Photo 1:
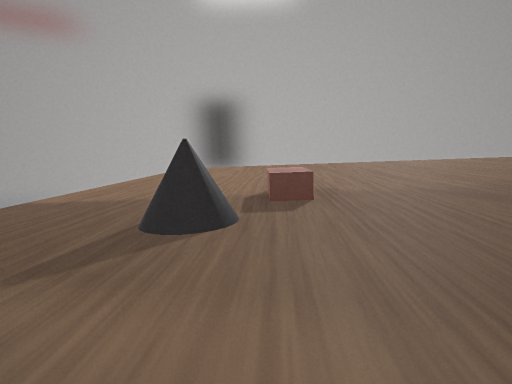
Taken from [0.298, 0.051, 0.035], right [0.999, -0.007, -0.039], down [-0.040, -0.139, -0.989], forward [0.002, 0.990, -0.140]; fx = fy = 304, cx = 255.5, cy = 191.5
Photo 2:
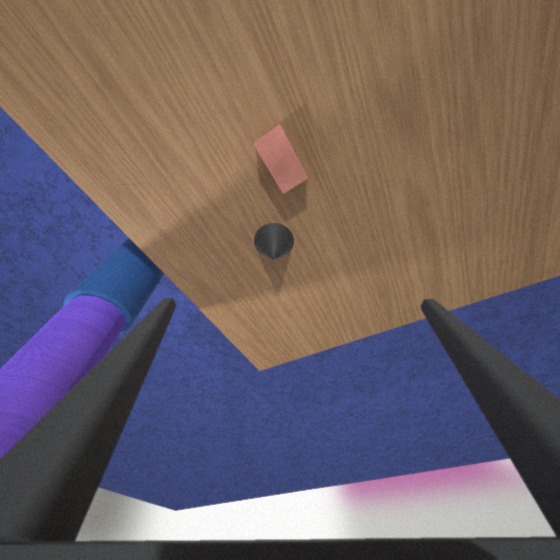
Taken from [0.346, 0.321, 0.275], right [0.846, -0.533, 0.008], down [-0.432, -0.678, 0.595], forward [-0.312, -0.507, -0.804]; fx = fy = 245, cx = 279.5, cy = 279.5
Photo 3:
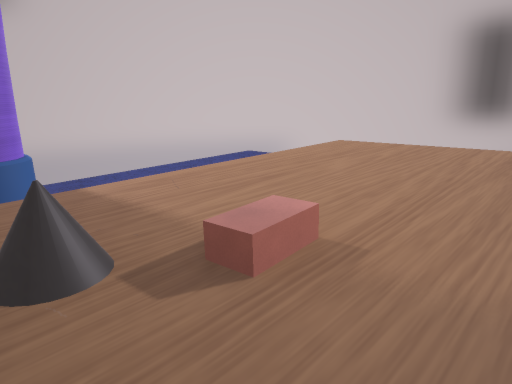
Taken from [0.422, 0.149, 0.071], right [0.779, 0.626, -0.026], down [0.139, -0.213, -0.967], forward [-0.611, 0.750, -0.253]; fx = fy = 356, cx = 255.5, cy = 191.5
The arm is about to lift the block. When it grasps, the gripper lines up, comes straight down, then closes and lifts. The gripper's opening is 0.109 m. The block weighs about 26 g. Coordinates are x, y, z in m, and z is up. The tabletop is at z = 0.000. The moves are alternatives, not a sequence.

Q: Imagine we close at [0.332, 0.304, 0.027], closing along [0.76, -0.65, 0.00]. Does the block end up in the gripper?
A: No.

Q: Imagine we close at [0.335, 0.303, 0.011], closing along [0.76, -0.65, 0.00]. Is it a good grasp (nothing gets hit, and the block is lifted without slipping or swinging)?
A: No.

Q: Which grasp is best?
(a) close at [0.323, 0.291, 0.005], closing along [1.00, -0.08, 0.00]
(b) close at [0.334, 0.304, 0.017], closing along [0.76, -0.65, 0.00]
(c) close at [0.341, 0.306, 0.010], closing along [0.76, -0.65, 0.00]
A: (a)

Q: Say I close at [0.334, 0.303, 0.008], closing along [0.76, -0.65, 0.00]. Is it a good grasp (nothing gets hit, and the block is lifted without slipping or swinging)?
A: No.

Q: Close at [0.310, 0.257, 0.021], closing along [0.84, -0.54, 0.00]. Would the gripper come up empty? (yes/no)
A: yes
